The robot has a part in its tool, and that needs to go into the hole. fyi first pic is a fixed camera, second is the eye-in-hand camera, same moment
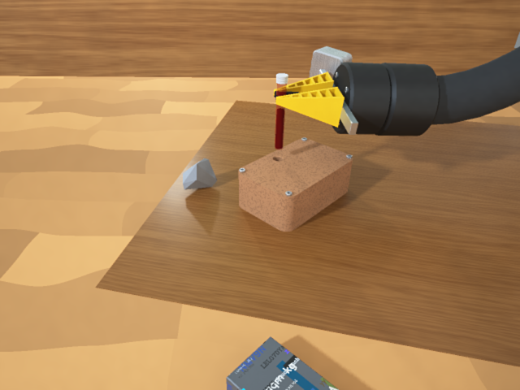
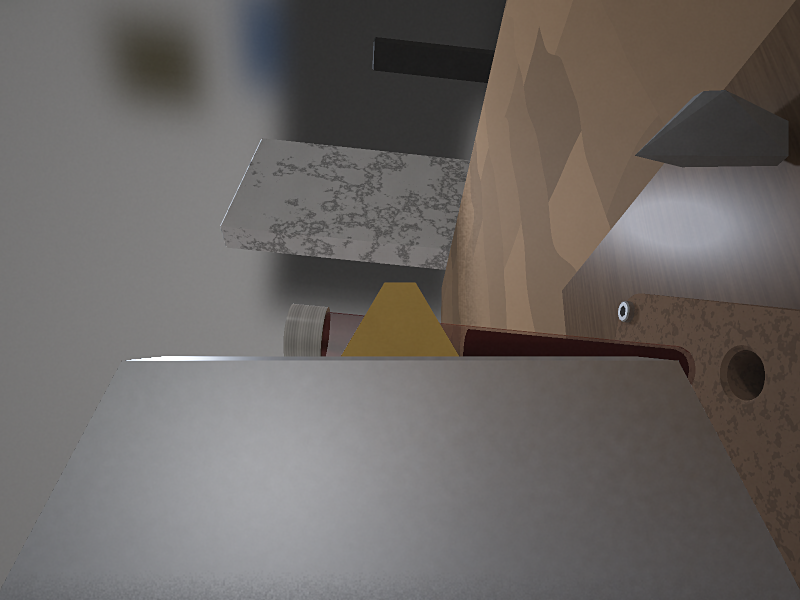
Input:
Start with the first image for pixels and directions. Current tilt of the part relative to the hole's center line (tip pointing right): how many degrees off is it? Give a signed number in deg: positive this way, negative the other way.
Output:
0
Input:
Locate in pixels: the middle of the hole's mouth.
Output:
(278, 158)
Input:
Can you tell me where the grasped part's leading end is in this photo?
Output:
(278, 148)
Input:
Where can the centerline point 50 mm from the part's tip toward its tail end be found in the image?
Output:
(281, 99)
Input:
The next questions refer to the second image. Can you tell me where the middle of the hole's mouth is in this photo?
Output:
(740, 374)
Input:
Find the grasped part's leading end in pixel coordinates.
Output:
(681, 369)
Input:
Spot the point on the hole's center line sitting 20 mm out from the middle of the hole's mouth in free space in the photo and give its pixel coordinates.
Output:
(635, 364)
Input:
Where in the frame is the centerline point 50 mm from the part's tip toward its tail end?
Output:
(413, 343)
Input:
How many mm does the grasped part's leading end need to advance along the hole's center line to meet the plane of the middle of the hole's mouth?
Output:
11.4 mm
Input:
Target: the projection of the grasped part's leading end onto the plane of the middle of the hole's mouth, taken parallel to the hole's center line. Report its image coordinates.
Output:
(741, 375)
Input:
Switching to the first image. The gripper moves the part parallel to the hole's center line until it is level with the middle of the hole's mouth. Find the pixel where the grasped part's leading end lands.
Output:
(278, 158)
